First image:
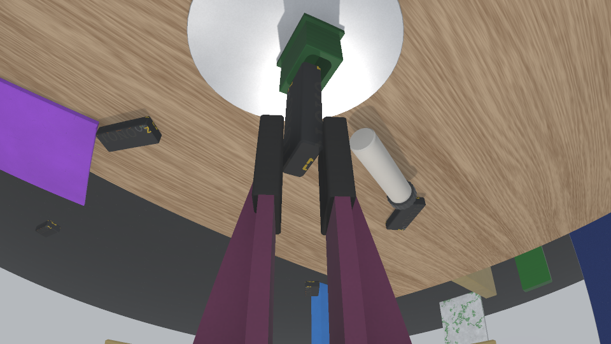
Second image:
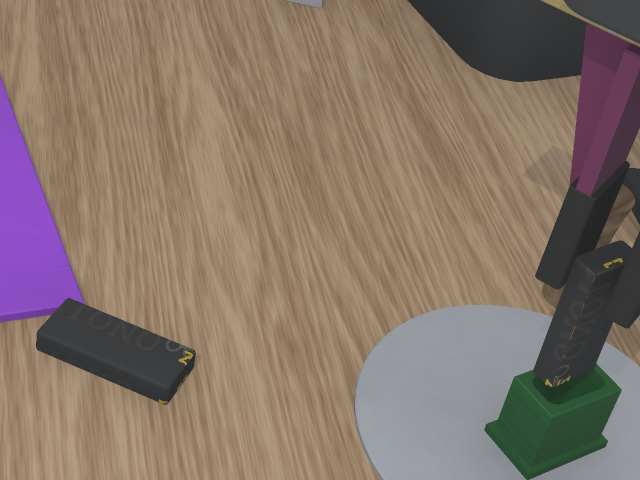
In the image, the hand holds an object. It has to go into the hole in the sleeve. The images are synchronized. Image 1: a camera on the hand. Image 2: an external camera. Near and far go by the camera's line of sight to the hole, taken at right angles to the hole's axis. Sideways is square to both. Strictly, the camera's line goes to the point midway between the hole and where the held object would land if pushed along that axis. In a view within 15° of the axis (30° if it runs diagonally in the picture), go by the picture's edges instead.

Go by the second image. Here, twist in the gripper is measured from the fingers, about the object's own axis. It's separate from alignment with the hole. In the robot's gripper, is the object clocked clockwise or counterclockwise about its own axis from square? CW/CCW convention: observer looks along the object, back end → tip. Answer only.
Clockwise

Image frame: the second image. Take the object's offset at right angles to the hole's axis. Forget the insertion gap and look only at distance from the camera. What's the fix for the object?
Move it toward the camera.

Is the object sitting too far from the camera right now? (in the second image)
Yes

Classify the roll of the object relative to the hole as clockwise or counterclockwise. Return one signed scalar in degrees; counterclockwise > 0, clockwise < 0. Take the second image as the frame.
3

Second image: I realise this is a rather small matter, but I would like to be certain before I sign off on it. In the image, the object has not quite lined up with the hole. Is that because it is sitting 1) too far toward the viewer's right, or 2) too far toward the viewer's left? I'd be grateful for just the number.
2

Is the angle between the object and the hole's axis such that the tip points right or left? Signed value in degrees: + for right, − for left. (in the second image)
1
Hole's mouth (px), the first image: [309, 76]
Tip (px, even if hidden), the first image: [303, 79]
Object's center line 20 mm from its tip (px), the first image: [302, 110]
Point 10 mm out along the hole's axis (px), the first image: [310, 90]
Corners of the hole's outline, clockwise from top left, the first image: [309, 52], [334, 62], [310, 98], [287, 89]
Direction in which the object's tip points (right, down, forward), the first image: [0.01, -0.80, 0.60]
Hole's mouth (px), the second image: [568, 382]
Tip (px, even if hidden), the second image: [563, 370]
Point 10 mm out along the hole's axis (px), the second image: [578, 359]
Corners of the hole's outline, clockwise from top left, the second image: [527, 379], [583, 358], [609, 385], [553, 407]
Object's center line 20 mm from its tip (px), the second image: [582, 322]
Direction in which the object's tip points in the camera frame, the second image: [-0.15, 0.76, 0.63]
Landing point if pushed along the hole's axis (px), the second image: [560, 377]
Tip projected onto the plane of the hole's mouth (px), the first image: [303, 75]
